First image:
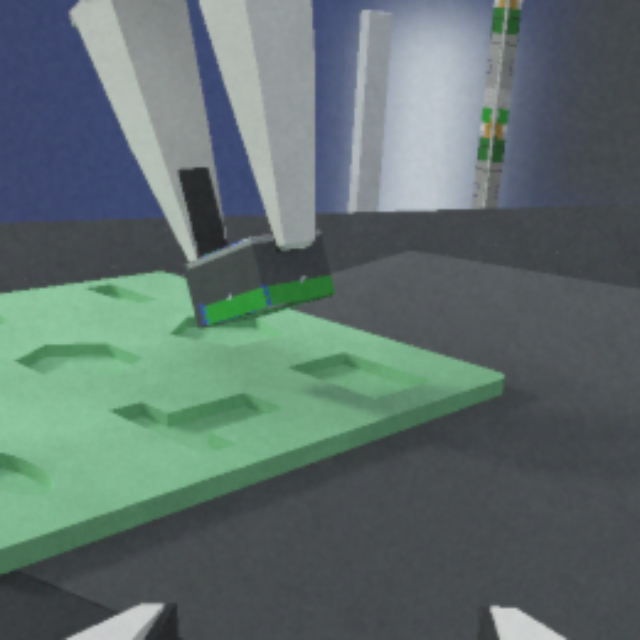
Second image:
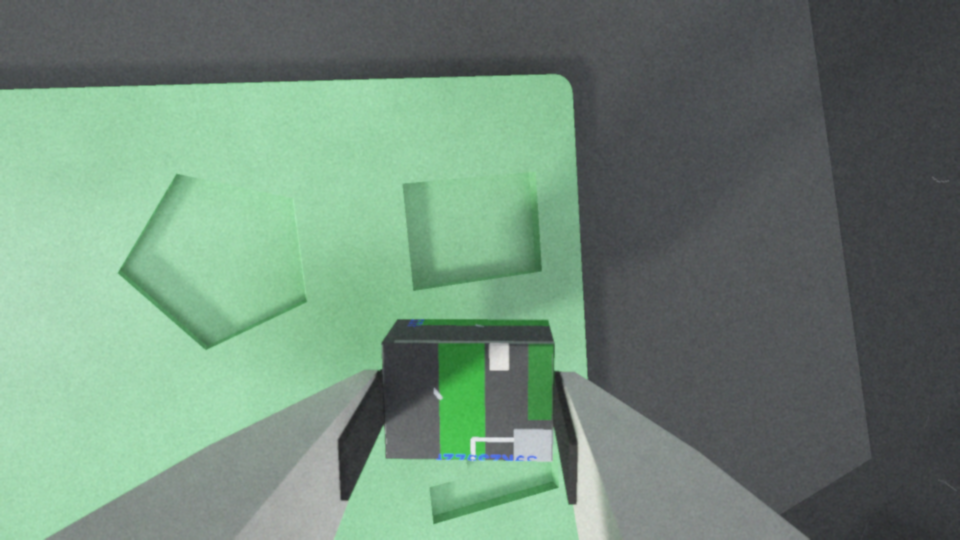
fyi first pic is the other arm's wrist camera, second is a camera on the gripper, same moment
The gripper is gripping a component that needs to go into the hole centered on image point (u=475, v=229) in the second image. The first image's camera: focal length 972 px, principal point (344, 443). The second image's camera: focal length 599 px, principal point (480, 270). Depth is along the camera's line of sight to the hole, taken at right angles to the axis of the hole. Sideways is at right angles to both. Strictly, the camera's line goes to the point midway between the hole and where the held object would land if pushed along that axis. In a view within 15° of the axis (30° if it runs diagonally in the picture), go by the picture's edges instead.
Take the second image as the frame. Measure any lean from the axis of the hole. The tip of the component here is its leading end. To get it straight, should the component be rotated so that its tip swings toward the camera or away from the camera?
Toward the camera
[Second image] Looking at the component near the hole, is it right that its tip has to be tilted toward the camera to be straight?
Yes
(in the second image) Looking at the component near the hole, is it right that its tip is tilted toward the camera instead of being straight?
No
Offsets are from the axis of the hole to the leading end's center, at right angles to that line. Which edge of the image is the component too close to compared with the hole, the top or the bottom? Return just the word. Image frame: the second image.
bottom
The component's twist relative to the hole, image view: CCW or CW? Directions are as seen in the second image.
CW
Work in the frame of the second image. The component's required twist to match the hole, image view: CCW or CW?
CCW
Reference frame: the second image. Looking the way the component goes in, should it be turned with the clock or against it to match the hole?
Against it
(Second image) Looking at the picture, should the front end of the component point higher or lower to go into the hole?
lower
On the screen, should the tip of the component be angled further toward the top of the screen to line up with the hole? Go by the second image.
No
